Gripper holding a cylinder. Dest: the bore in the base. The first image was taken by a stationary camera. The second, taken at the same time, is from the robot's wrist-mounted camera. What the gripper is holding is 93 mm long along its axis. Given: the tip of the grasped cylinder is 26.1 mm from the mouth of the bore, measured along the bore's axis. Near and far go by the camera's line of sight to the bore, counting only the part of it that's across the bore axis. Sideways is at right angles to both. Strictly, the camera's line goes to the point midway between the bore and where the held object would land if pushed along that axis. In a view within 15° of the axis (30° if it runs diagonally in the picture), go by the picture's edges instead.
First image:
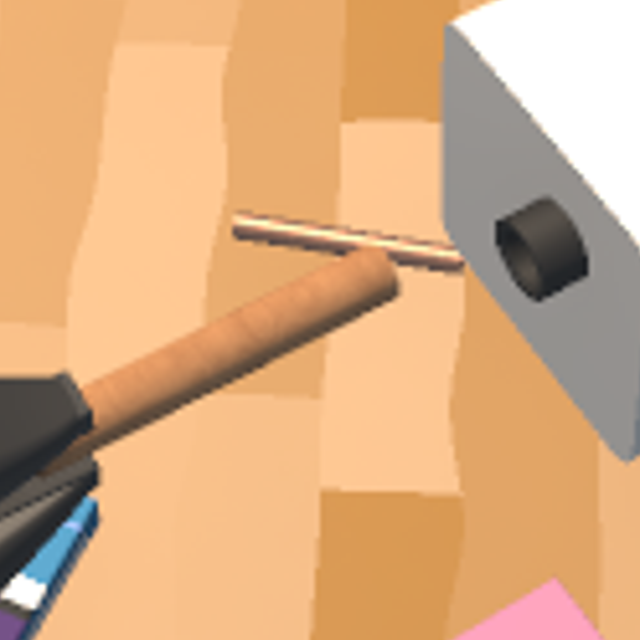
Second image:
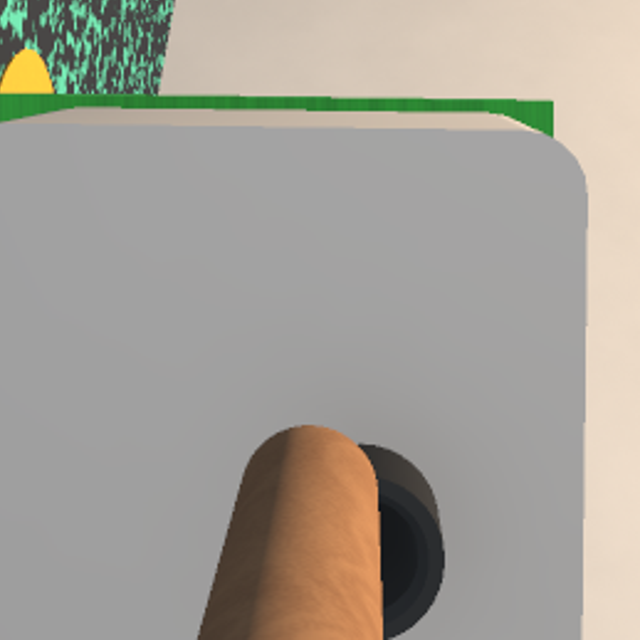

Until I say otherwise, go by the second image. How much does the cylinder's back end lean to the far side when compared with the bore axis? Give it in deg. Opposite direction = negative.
0

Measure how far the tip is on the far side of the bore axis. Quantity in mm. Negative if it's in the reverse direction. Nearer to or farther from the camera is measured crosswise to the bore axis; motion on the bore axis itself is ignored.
-17

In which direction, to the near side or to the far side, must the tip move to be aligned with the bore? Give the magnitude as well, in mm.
Far side, 17 mm

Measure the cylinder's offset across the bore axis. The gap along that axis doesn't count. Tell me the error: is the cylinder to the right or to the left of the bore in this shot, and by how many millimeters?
To the left, 6 millimeters
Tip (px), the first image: [384, 270]
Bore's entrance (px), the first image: [519, 260]
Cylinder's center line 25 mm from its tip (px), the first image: [292, 316]
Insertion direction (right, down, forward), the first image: [0.86, -0.34, 0.37]
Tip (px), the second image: [309, 494]
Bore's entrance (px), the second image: [360, 560]
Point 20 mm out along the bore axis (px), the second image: [360, 634]
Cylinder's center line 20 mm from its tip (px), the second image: [299, 574]
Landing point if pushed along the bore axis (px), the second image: [317, 419]
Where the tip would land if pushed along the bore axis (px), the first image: [478, 222]
